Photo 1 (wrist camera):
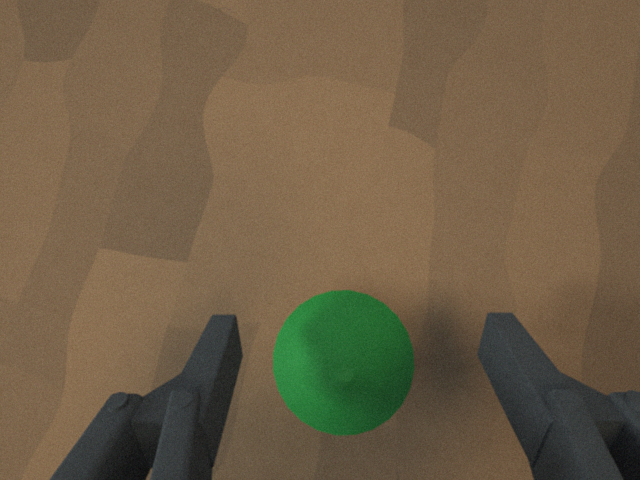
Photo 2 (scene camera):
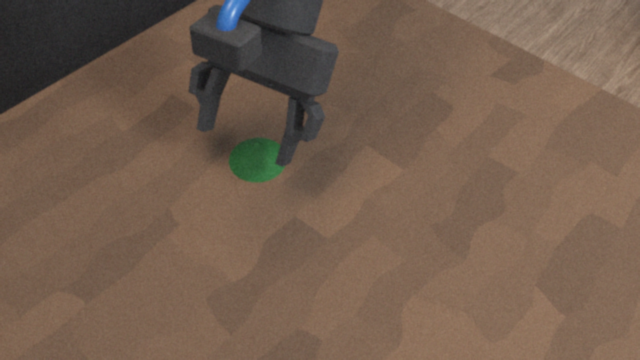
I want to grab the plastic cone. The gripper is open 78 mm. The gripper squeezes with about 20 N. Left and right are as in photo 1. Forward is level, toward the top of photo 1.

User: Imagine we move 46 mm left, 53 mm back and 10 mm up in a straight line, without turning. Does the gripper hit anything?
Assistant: No
